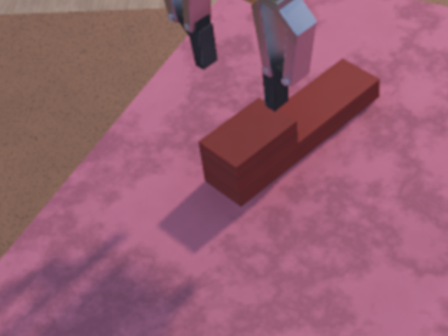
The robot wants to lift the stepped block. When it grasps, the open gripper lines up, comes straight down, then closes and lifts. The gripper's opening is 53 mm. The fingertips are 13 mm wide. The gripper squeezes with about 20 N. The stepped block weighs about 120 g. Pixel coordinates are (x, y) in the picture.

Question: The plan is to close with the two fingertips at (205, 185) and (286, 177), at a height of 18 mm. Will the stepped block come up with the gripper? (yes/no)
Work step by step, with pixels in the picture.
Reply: Way in: clear.
The fingers overlap it by 20 mm from their tips.
They meet a corner or a slope.
That's too steep for friction to hold.
Answer: no
